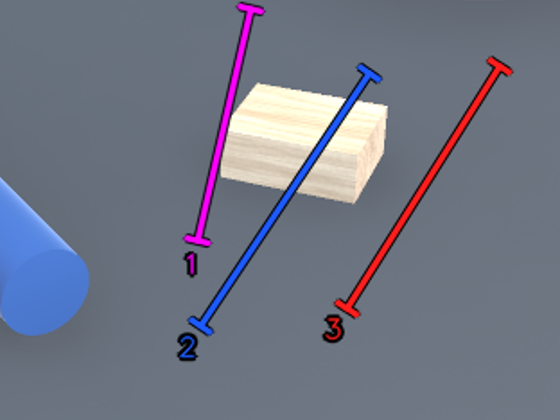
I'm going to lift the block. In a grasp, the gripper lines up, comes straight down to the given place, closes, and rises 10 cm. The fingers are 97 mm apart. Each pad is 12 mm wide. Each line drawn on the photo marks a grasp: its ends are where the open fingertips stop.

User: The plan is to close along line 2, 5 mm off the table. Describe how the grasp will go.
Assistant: It's held firmly, and lifts cleanly.
